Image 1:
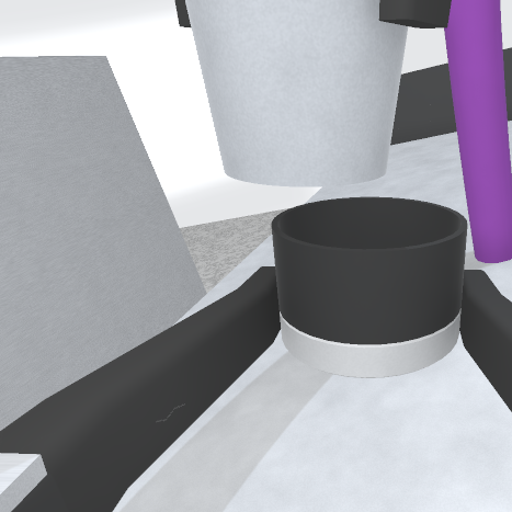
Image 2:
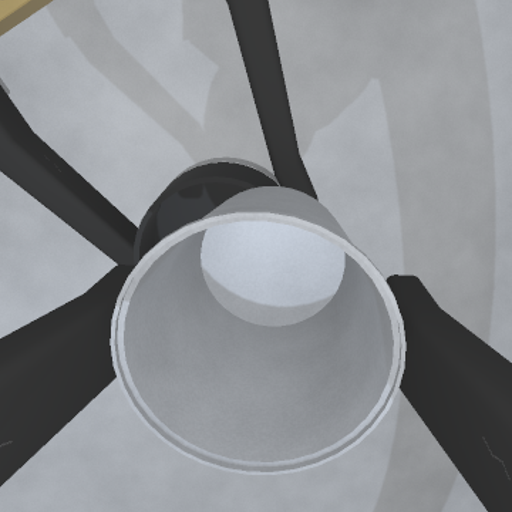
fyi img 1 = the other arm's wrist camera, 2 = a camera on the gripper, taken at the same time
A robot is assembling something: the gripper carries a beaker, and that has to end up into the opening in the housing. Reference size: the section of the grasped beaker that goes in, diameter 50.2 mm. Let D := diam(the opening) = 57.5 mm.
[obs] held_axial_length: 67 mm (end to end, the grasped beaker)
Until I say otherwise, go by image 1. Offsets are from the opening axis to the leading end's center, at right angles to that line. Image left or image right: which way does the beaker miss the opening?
Image left
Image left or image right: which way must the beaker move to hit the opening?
Image right
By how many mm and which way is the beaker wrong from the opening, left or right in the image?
19 mm left
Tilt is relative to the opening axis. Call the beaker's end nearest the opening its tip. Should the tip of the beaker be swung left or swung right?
It should be swung right.
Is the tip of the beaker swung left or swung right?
It's swung left.
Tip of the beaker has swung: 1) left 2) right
1
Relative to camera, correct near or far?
Near
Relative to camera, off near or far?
Far
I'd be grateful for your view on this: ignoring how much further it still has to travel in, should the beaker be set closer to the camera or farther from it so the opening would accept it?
closer
